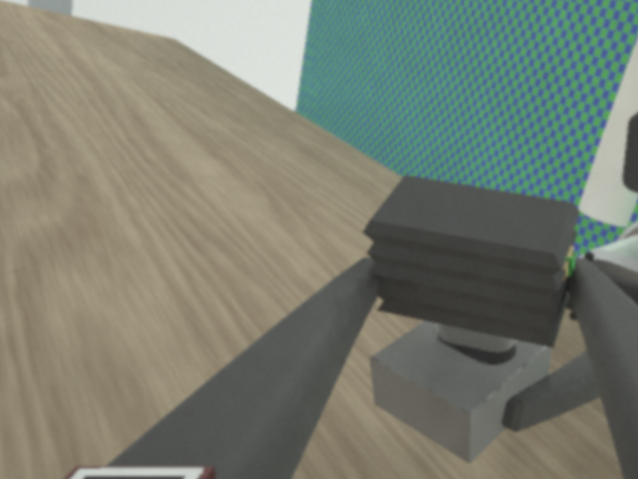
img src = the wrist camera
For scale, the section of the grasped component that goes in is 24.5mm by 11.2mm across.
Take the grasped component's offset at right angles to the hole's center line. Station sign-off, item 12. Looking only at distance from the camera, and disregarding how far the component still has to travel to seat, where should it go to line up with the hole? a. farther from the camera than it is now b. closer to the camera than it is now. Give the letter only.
a
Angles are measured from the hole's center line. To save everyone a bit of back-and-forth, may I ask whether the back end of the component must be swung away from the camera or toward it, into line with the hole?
Away
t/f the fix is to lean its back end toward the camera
false
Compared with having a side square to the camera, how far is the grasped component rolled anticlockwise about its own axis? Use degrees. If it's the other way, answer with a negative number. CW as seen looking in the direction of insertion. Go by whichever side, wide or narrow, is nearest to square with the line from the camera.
-18.8
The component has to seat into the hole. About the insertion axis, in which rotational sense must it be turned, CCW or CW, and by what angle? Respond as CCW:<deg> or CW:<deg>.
CW:20.6
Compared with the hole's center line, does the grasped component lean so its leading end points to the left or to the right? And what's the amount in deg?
Right, 2.1°
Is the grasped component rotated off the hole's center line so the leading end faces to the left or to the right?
Right
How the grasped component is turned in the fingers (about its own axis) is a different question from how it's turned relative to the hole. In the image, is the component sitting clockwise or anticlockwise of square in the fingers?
clockwise
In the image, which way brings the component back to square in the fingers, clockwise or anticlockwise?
anticlockwise
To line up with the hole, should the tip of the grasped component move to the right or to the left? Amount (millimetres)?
Left, 0.7 mm
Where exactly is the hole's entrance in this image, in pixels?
(474, 340)
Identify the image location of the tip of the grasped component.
(477, 334)
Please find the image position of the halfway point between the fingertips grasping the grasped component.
(475, 274)
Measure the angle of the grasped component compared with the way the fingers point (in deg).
70.3°
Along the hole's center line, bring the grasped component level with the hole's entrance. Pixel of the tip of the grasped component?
(476, 345)
